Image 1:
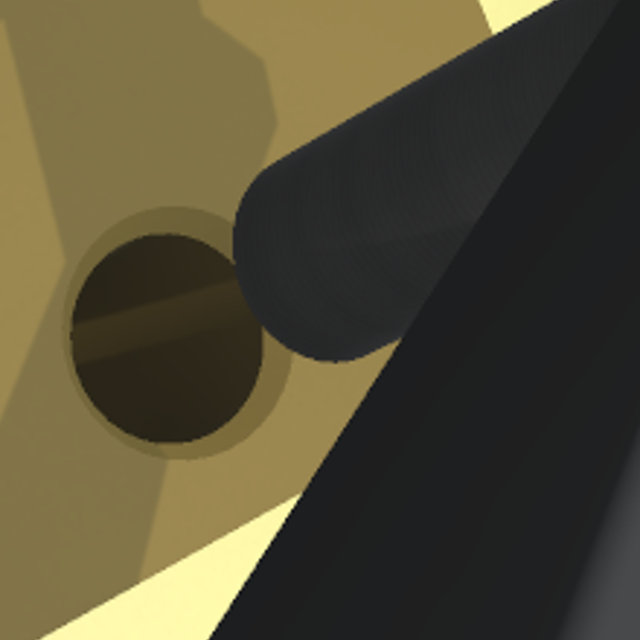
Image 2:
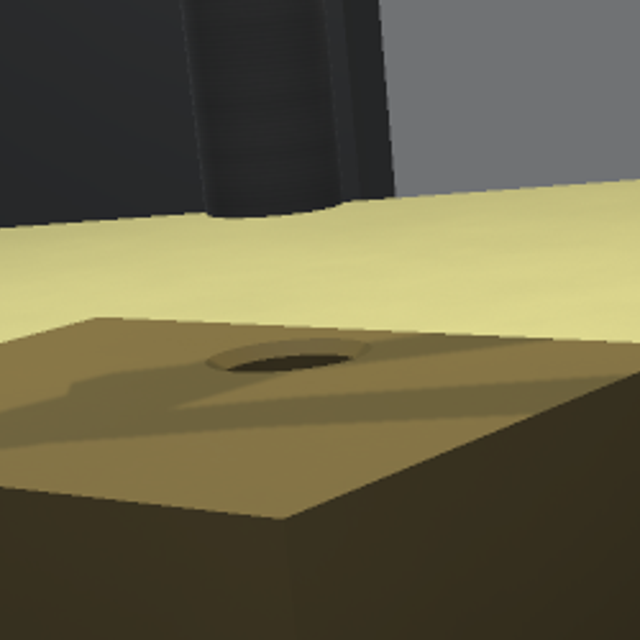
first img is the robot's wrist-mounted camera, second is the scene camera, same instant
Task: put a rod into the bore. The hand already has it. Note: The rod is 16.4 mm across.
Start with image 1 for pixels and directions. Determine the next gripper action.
It's lined up and straight, so slide it straight in.
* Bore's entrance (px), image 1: [185, 328]
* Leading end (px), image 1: [327, 254]
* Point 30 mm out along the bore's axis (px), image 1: [440, 191]
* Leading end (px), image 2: [275, 208]
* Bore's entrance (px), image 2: [289, 354]
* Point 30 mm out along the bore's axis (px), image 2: [261, 97]
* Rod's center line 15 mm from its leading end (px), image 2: [260, 75]
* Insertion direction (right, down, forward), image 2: [0.08, 0.92, 0.38]
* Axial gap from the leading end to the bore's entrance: 17 mm
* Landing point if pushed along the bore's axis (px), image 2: [290, 354]
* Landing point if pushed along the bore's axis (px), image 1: [184, 330]
